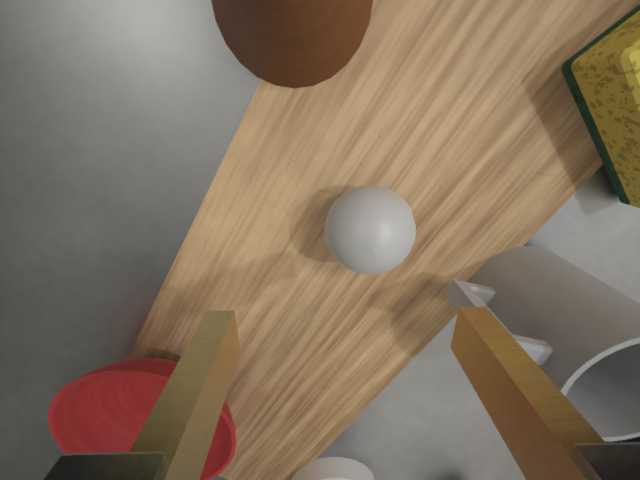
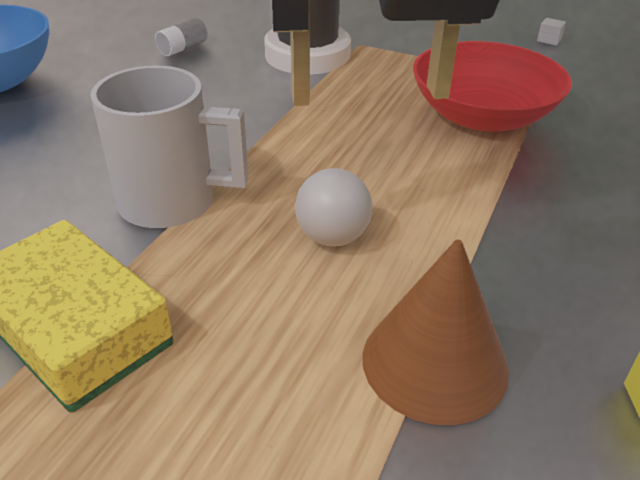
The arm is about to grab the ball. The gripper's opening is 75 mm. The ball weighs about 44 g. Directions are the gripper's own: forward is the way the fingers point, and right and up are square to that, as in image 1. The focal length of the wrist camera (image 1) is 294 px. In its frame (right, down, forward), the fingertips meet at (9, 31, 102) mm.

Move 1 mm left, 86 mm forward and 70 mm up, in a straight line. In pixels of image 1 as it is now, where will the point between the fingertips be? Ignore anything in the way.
(332, 110)

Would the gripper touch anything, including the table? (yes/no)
no
